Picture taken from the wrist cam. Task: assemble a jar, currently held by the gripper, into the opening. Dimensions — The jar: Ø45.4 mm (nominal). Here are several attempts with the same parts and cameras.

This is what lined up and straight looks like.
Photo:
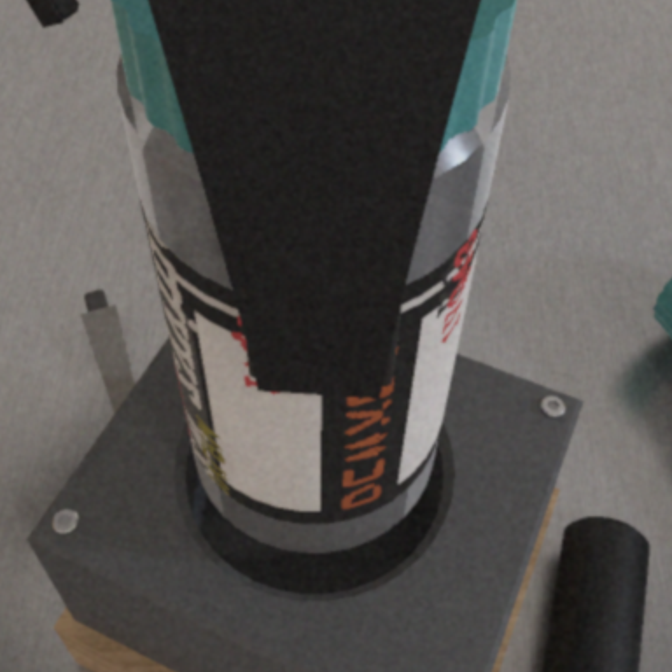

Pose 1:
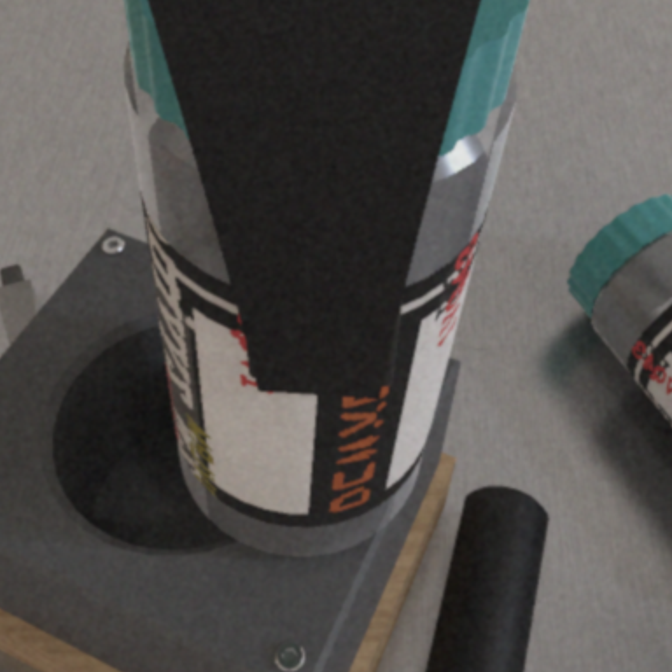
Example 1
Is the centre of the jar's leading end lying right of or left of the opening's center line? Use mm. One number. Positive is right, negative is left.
21.9
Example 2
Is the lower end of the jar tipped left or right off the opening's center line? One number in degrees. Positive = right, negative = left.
-2

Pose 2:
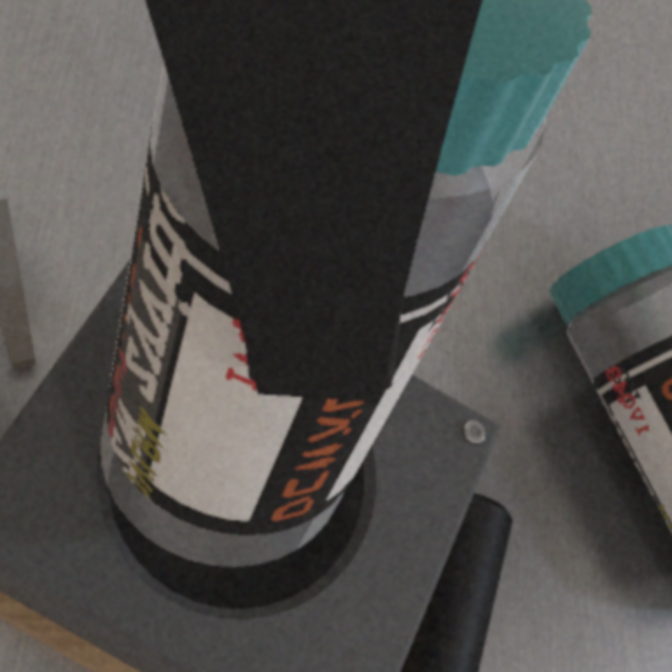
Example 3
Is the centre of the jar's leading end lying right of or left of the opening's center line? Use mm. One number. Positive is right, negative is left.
-4.9
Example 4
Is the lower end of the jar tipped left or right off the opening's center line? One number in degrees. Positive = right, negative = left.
-1

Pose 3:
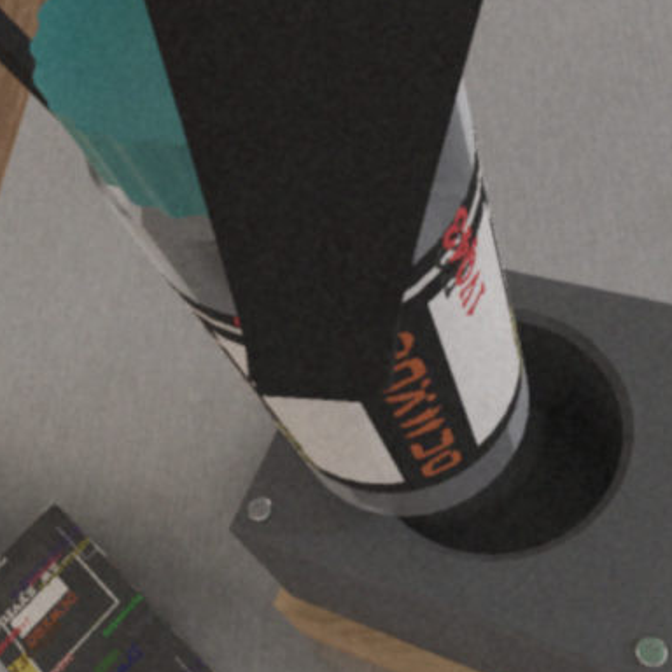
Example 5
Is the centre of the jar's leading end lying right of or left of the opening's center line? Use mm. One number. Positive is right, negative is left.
-13.2
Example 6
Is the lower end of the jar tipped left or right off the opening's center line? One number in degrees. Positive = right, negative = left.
1

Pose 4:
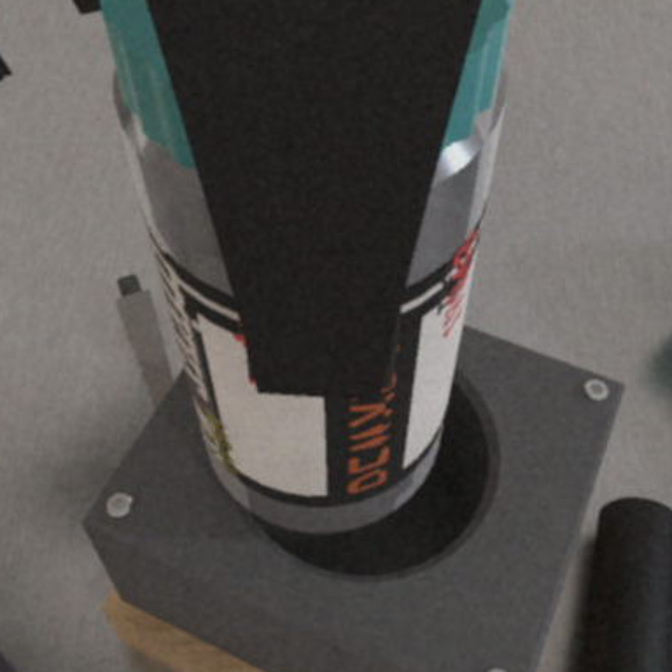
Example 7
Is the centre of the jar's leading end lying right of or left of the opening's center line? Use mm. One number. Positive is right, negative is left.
-7.9
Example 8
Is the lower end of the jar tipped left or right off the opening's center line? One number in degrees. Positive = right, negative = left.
1

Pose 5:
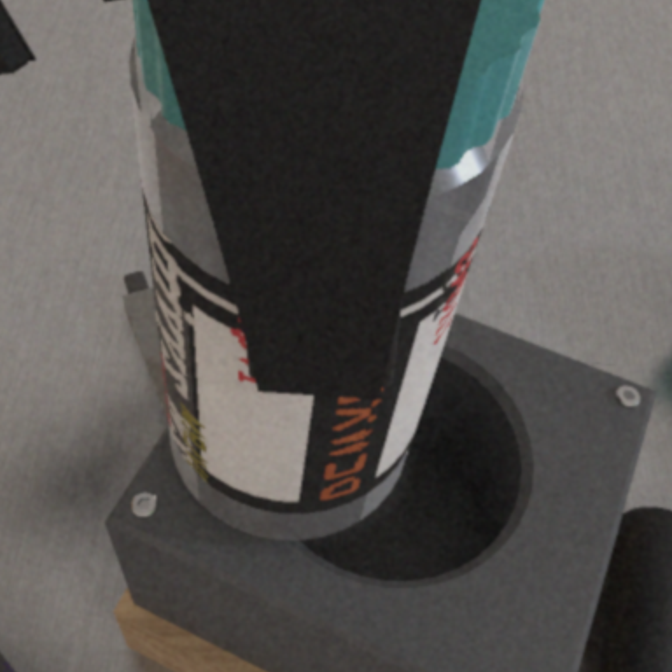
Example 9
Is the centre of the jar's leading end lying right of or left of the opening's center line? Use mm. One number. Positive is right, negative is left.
-20.3
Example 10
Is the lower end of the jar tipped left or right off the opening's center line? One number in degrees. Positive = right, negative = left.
-3

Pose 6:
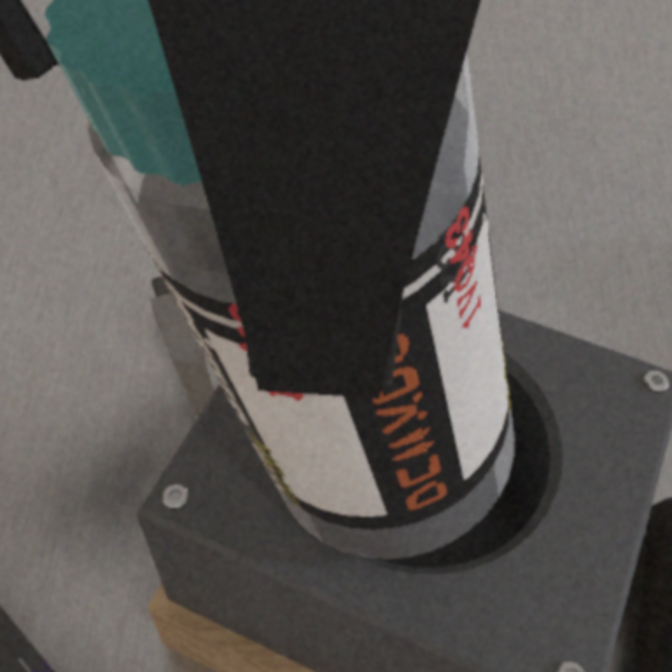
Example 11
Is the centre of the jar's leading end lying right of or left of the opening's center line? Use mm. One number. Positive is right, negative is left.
-4.9
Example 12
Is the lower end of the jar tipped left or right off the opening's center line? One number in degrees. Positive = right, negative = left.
12

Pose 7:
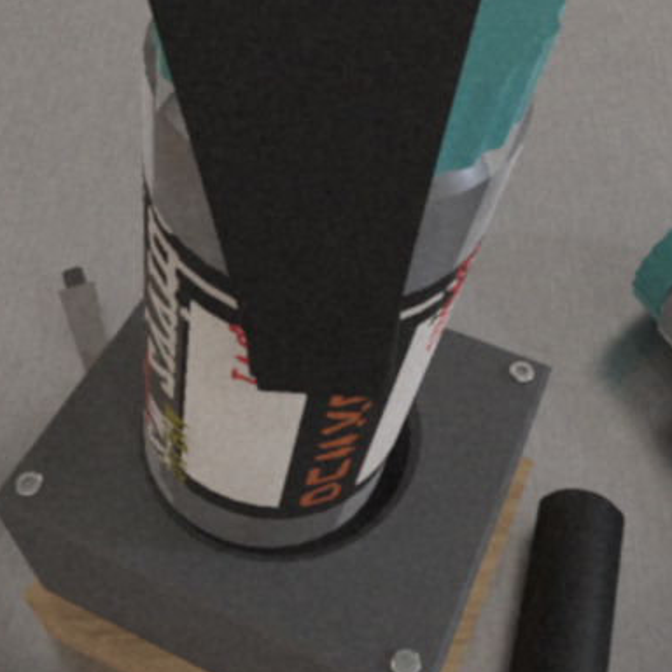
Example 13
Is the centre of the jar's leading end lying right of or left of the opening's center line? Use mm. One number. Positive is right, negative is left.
-3.1
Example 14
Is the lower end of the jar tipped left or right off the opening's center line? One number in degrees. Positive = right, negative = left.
-8
